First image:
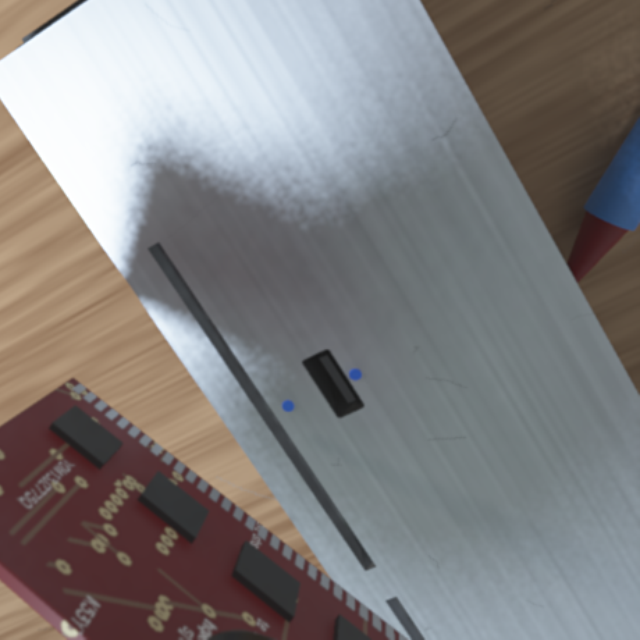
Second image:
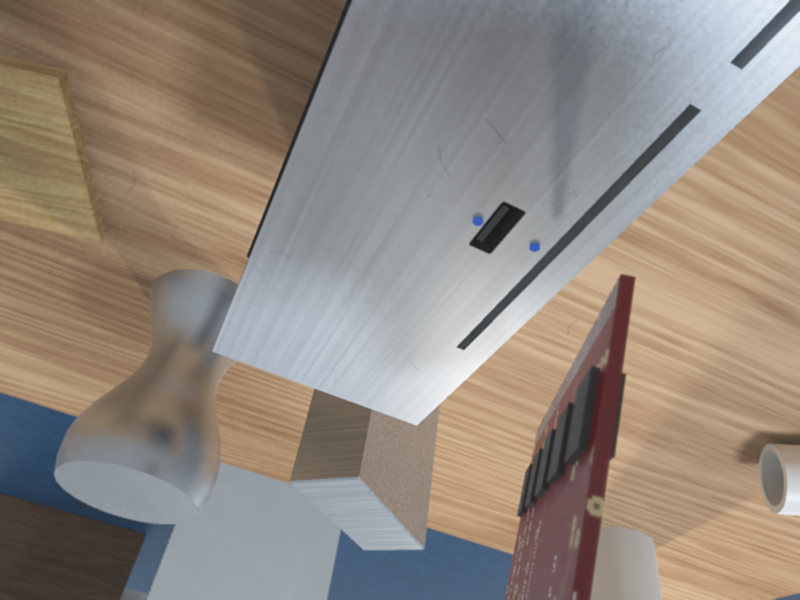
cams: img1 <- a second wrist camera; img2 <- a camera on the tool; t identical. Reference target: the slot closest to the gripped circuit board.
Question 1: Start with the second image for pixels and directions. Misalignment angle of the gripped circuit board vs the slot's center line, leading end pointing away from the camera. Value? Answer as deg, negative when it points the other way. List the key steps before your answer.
If it were straight, the gripped circuit board would be seen about 55° from end-on
It's seen about 70° from end-on
Its tail end leans 70 - 55 = 15° farther from the camera, so its leading end points closer to the camera
Final answer: -15
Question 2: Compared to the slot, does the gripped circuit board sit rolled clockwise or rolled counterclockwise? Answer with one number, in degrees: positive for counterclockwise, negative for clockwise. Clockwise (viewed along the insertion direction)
26
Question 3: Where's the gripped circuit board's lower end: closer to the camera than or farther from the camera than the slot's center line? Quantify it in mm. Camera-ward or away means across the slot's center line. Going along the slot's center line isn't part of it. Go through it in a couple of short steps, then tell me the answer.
The second image: leading end at [570, 377], slot at [551, 254]
The first image: leading end at [270, 537], slot at [267, 415]
Let g be the gap along the axis, d the offset away from the second image's camera, and s the offset to the right in the second image
s ≈ 2.0 mm
In the second image it looks 19.7 mm out along the axis: 0.69 g + 0.72 d - 0.01 s = 19.7
In the first image it looks 16.7 mm out along the axis: 0.53 g - 0.37 d + 0.76 s = 16.7
Solving: g = 28.6 mm, d = 0.0 mm
Final answer: 0.0 mm
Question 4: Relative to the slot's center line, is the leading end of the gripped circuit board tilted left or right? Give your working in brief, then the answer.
Leading end at [570, 377]
30 mm back along its center line: [535, 576]
If it were straight, that would be at [582, 572]
The difference has a component of 48.3 px left
At about 7.74 px/mm, that's 48.3 / 7.74 = 6.2 mm
Its tail end leans asin(6.2 / 30) = 12° that way, so its leading end points right
Final answer: right
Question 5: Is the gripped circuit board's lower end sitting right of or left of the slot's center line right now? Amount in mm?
right, 2.0 mm
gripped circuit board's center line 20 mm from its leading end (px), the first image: [251, 606]
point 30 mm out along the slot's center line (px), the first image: [277, 534]
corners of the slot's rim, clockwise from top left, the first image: [150, 252], [161, 246], [374, 563], [362, 567]
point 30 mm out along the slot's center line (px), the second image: [557, 386]
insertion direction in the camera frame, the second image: [0.13, -0.74, 0.66]
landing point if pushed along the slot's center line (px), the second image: [563, 253]
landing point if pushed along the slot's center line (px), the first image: [262, 424]
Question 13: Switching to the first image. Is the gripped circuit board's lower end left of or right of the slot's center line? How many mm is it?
left, 0.9 mm
